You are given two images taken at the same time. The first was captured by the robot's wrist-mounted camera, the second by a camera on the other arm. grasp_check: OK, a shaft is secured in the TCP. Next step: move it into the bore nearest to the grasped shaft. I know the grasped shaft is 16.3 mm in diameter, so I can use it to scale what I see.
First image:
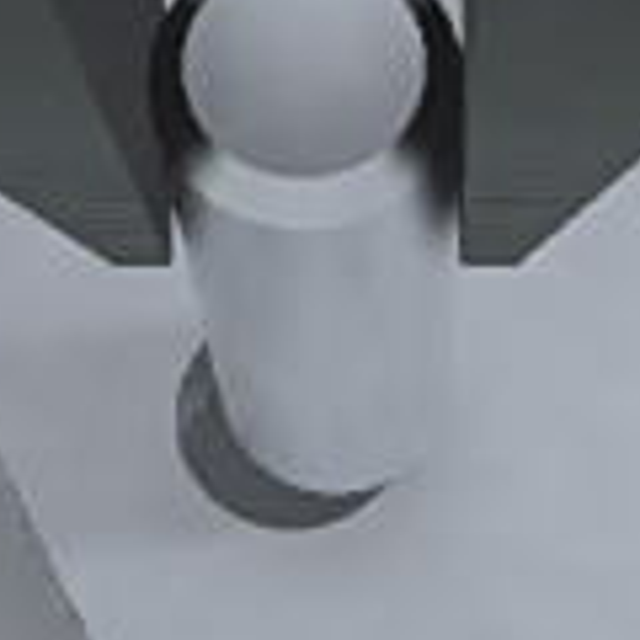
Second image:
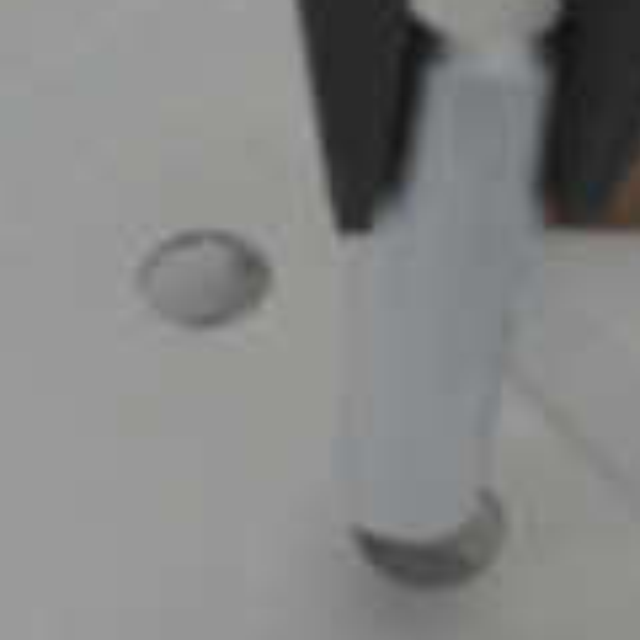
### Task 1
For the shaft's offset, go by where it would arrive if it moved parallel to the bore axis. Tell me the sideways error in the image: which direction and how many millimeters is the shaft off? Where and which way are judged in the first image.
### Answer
Right, 3.0 mm
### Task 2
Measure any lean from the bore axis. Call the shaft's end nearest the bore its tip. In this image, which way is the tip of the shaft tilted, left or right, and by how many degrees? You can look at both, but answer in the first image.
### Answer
Right, 4 degrees
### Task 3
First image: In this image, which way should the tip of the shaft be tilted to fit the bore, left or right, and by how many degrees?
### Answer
Left, 4 degrees
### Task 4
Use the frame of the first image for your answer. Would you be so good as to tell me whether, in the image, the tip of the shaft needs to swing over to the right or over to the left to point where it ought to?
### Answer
It needs to swing 4° over to the left.
